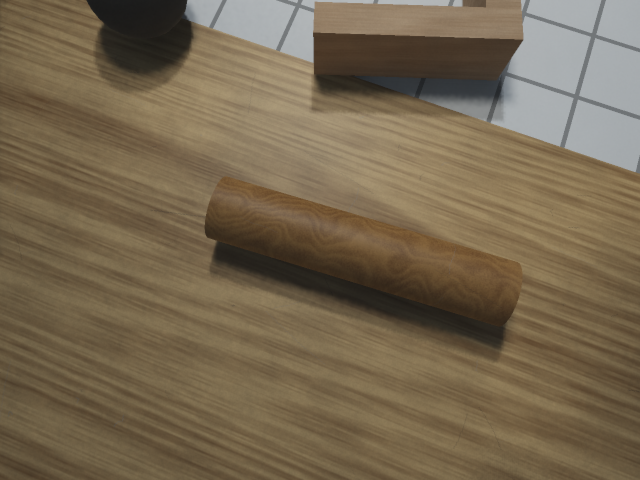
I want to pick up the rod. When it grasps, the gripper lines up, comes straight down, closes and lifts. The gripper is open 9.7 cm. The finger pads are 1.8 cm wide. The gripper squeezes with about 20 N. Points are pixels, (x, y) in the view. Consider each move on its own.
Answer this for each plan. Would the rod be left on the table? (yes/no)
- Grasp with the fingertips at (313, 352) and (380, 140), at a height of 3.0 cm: yes
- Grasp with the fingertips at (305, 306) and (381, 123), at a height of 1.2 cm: no
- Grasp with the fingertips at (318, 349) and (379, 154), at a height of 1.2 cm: no
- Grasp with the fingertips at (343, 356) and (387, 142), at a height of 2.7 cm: yes
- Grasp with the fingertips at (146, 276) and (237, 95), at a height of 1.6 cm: yes
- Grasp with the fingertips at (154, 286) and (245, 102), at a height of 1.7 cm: yes
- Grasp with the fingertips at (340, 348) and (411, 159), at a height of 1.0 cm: no
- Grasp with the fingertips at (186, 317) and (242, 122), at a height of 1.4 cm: no
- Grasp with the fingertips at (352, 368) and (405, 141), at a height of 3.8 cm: yes
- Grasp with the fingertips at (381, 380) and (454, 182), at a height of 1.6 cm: no
